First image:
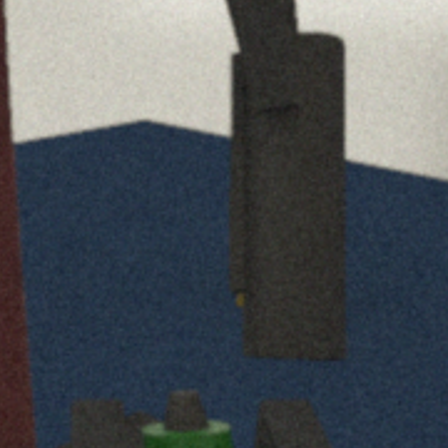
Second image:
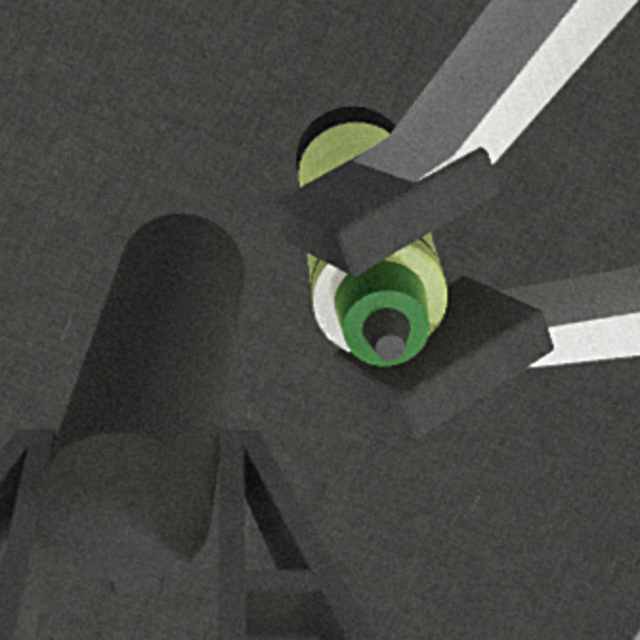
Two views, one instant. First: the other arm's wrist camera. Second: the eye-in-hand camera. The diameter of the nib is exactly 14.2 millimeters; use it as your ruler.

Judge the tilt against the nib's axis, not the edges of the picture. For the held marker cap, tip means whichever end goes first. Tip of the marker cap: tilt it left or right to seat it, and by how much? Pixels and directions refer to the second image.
Left by 4°
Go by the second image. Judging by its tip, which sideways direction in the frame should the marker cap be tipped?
Left
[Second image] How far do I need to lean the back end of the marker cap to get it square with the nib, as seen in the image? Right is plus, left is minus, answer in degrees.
4°
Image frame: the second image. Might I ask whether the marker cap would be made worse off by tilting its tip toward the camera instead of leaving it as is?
No
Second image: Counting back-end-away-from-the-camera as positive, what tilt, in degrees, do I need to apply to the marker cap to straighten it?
4 degrees
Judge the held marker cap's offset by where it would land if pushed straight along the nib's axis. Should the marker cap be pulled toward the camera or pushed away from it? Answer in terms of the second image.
pushed
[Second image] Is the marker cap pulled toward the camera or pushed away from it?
pulled
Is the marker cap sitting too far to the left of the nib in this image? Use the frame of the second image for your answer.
Yes
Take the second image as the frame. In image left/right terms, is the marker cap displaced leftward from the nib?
Yes
